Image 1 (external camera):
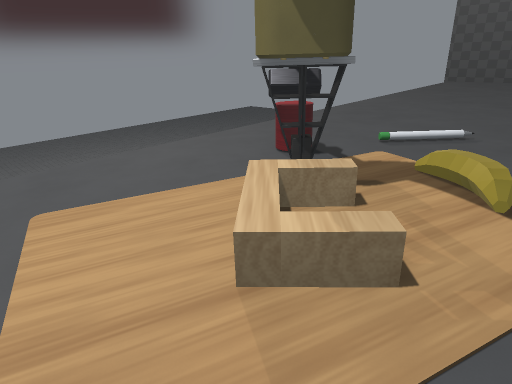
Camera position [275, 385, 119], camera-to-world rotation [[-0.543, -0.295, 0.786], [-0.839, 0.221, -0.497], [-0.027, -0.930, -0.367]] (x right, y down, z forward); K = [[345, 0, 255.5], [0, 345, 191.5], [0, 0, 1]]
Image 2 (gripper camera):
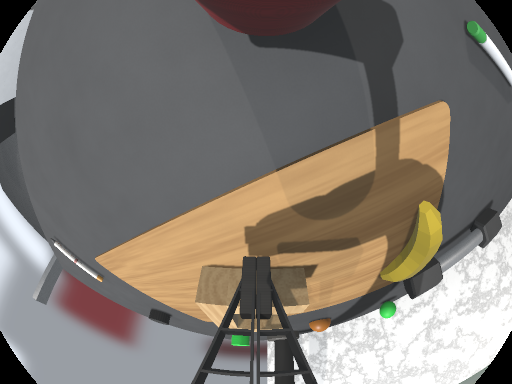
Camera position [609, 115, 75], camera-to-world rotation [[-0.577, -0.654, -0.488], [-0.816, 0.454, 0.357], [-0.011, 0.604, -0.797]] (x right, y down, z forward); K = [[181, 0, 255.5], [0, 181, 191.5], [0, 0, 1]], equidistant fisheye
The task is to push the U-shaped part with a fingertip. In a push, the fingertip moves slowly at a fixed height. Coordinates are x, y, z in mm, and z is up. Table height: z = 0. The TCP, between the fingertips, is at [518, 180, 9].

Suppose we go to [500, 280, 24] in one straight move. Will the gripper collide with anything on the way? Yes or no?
Yes
